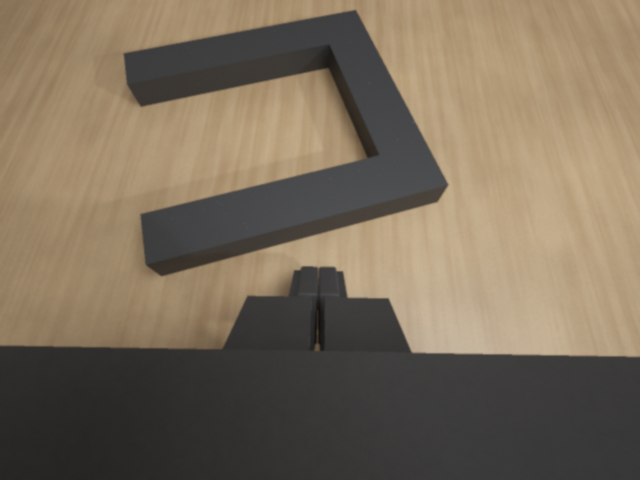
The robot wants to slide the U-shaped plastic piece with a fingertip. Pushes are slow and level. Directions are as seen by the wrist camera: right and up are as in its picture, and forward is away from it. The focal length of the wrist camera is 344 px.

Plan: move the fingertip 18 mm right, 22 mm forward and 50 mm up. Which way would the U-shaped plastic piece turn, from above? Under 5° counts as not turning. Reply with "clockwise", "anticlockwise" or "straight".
anticlockwise

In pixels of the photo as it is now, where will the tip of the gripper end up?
[358, 169]

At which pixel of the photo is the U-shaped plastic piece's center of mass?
[296, 118]

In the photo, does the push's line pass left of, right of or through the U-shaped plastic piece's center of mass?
Right of it

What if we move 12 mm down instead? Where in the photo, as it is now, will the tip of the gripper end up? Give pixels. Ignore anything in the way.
[318, 318]

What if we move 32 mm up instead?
[318, 204]
